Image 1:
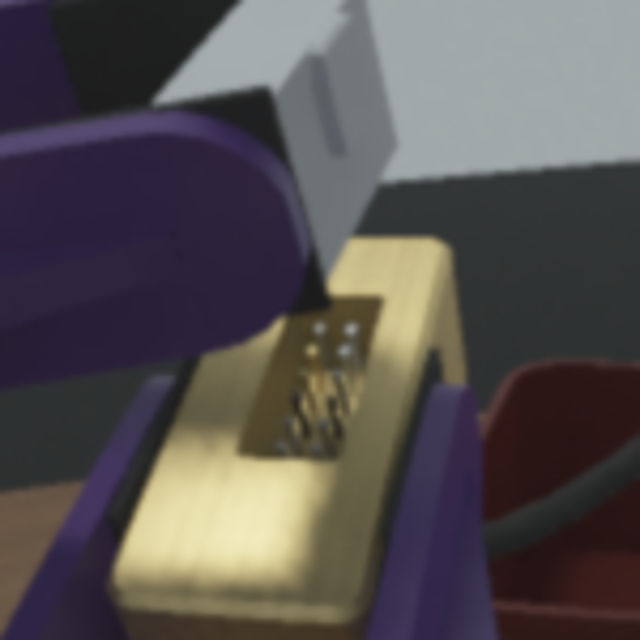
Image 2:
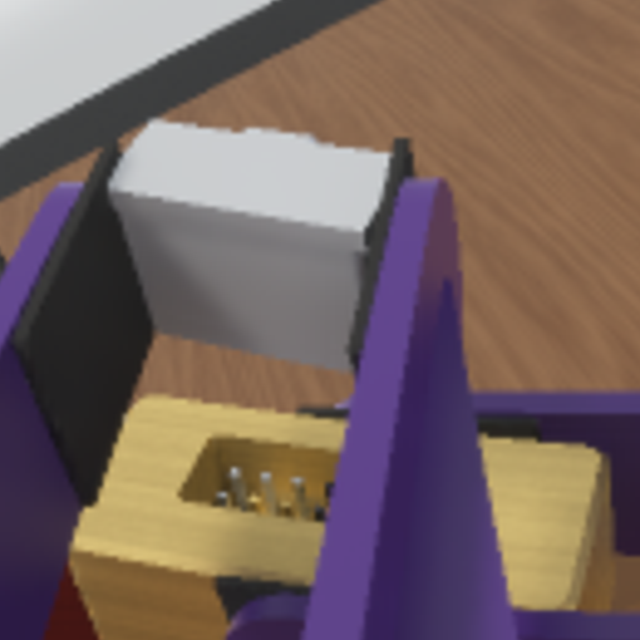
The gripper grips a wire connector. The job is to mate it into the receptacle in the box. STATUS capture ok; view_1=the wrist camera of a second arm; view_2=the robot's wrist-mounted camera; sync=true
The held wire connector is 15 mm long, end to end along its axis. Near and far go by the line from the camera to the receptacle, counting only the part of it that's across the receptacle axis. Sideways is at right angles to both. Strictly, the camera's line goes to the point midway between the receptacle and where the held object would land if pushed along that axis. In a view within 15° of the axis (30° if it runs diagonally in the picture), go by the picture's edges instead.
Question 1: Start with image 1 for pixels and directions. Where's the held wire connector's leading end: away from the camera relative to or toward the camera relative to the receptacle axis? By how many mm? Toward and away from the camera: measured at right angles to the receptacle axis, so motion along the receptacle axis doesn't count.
Toward, 1 mm

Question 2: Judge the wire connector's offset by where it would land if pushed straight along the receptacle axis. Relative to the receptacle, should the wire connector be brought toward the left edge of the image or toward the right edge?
It should be brought toward the left edge.

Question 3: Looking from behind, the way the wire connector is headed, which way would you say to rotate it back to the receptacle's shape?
Counterclockwise.

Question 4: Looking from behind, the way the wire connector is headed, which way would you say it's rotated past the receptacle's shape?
Clockwise.

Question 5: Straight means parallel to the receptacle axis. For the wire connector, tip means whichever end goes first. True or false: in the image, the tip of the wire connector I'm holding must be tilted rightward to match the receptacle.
False

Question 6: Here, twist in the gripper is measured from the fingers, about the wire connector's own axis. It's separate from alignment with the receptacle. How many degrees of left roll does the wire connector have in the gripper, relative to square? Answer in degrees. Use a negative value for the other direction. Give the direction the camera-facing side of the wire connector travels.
14

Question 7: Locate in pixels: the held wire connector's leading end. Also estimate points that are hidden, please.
(313, 216)

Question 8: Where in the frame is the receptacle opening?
(314, 371)

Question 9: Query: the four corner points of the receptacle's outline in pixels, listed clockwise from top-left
(293, 293), (387, 294), (339, 463), (232, 458)

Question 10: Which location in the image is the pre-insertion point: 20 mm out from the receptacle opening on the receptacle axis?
(271, 169)

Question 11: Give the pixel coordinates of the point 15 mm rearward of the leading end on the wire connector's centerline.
(264, 41)

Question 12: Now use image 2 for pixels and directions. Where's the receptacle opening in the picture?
(304, 482)

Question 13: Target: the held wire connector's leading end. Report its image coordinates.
(285, 323)

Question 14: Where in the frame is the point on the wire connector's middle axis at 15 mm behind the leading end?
(250, 177)

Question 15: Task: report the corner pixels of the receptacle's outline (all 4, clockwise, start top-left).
(211, 433), (436, 462), (409, 534), (174, 499)

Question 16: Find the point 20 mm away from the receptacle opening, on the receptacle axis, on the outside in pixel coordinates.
(265, 300)

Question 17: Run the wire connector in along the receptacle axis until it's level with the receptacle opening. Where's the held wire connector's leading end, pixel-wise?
(314, 461)

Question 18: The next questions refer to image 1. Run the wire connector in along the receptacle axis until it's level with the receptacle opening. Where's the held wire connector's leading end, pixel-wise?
(344, 372)

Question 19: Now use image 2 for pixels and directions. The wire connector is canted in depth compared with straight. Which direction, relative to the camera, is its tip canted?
Away from the camera
